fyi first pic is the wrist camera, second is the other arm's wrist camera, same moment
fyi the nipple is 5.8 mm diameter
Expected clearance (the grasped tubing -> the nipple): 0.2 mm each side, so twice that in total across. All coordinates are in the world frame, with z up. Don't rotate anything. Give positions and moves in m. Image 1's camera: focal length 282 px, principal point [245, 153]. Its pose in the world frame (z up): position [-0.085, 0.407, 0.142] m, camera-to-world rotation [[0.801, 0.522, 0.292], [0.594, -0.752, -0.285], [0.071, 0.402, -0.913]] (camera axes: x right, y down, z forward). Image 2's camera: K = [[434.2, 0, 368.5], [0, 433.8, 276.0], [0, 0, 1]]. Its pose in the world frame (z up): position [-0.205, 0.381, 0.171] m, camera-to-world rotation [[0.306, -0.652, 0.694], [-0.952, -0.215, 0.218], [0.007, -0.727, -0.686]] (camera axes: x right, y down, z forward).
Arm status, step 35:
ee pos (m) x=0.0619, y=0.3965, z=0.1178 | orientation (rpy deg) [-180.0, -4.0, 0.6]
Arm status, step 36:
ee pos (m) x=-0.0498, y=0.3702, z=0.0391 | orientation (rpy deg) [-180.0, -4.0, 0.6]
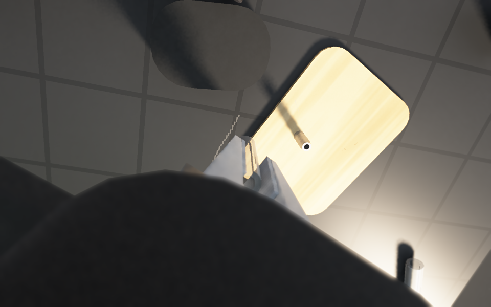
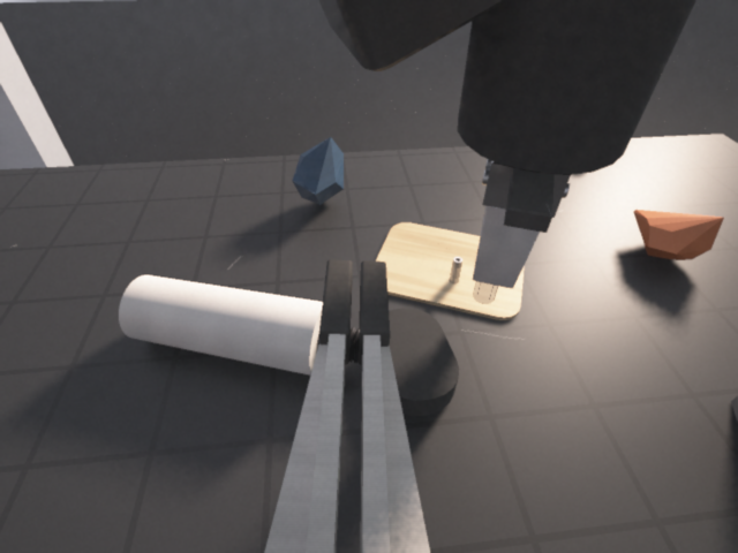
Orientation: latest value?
[-180.0, -4.0, 0.6]
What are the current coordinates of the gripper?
x=-0.0498, y=0.3702, z=0.0391
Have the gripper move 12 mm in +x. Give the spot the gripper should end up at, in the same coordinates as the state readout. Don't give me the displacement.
x=-0.0378, y=0.3702, z=0.0391
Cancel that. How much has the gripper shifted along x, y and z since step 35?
x=-0.1117, y=-0.0263, z=-0.0787
